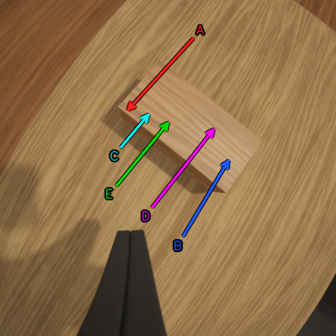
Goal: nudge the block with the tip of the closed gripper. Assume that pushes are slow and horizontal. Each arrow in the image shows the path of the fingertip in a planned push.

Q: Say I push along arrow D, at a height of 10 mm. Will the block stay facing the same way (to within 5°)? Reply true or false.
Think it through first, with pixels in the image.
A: The push goes from (152, 206) to (213, 129).
In the image, it goes mostly up.
The center of mass is at (187, 130).
The push's line passes right of the center of mass.
Pushing up, right of the center of mass, turns it counterclockwise.
Answer: false
